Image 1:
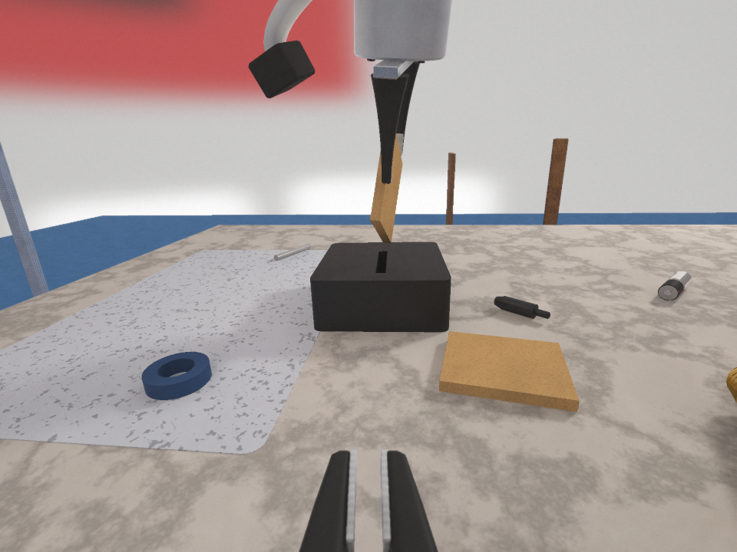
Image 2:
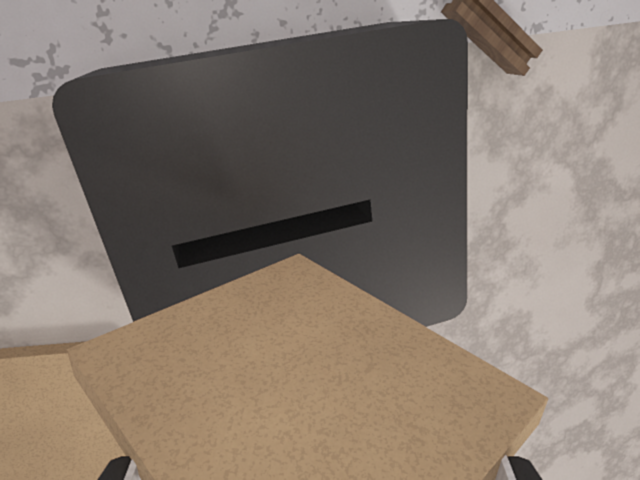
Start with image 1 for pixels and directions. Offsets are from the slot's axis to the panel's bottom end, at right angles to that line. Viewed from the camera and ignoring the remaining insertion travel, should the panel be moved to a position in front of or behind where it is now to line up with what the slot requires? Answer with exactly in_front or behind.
behind

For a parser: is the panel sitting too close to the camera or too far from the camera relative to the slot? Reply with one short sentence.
It is too close to the camera.

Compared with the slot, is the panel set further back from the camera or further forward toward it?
Further forward

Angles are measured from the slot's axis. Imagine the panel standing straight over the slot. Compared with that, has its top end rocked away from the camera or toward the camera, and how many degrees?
Away from the camera, 27.4 degrees.

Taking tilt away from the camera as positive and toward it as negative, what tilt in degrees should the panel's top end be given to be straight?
-27.4°

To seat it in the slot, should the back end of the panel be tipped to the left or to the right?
left

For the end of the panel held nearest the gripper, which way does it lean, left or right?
right
